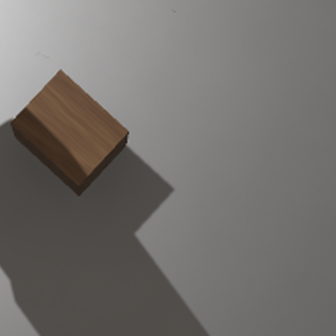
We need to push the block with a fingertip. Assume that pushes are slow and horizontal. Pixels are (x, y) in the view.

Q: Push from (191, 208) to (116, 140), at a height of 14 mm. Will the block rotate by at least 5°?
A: Yes.
